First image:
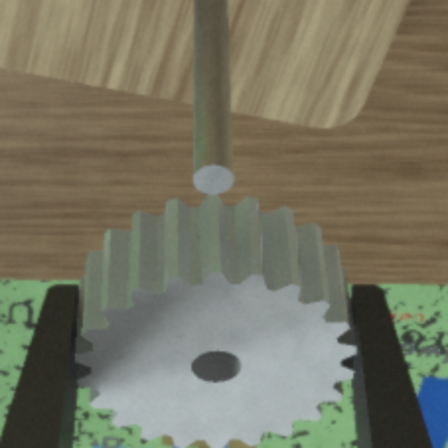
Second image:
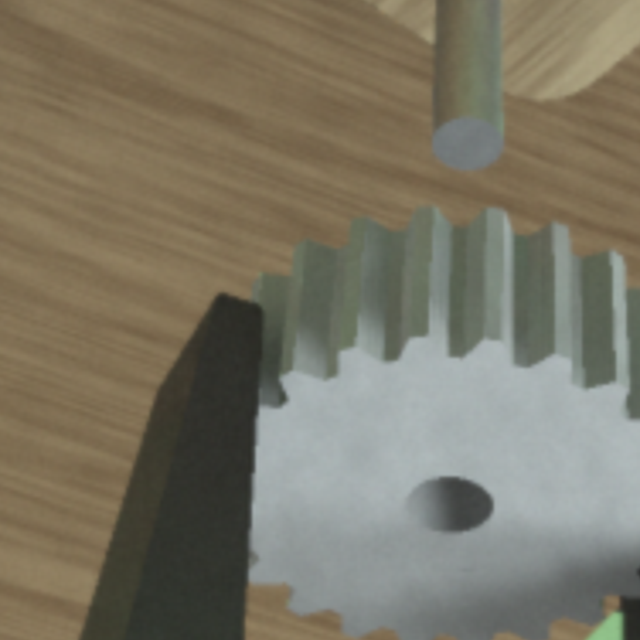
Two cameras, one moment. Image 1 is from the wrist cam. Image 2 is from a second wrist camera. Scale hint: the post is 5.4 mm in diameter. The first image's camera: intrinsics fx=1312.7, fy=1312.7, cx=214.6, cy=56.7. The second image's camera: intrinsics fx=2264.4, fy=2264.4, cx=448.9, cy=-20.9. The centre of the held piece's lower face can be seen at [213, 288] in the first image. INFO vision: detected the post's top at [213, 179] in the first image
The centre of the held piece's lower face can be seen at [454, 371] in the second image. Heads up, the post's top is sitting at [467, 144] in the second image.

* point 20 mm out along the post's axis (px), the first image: [215, 296]
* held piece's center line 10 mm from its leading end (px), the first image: [216, 356]
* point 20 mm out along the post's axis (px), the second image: [466, 342]
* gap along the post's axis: 20.7 mm
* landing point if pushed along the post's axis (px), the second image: [457, 164]
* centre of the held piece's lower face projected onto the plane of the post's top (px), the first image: [211, 167]
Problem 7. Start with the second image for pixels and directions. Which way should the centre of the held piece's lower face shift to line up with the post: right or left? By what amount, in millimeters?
0.8 mm right
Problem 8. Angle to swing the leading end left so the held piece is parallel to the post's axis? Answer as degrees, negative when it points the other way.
1.0
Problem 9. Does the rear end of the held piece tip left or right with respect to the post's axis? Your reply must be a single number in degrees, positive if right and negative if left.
-1.0
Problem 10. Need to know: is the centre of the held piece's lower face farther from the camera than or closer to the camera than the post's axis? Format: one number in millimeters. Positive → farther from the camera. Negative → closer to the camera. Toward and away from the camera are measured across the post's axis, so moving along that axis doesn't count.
2.1
